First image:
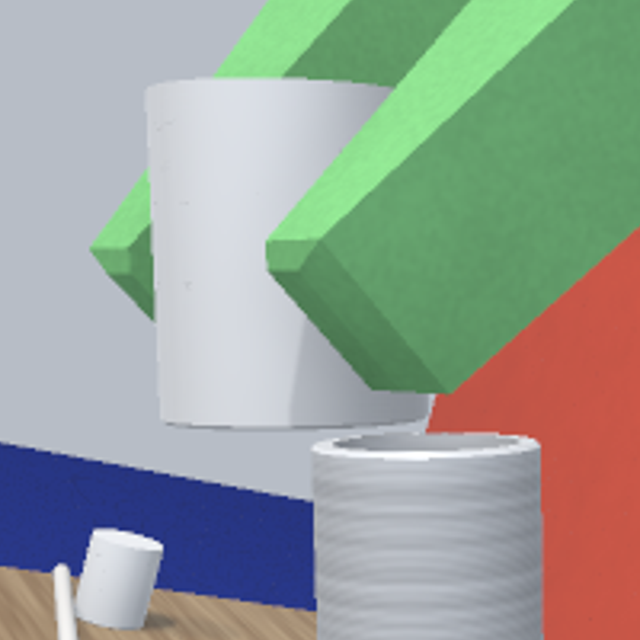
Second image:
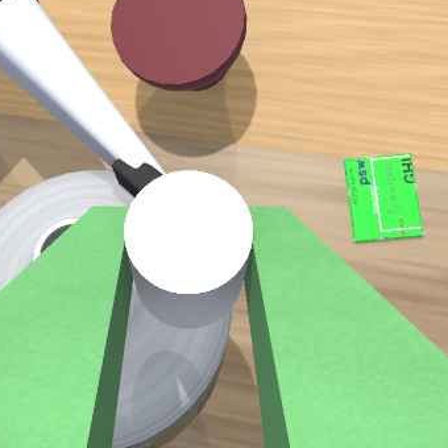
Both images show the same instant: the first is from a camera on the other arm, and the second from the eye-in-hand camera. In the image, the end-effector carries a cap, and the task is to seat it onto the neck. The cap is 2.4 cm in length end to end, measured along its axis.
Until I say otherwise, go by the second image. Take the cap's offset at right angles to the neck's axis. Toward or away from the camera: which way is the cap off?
Toward the camera
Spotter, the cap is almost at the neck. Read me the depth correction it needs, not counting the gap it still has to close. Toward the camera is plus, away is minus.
-9 mm
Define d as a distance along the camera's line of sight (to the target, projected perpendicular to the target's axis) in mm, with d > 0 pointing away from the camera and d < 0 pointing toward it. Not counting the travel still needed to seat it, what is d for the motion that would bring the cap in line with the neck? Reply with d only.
9
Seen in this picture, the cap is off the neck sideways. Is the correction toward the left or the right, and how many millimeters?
Toward the left, 20 mm
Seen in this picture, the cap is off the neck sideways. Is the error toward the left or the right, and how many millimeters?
Toward the right, 20 mm
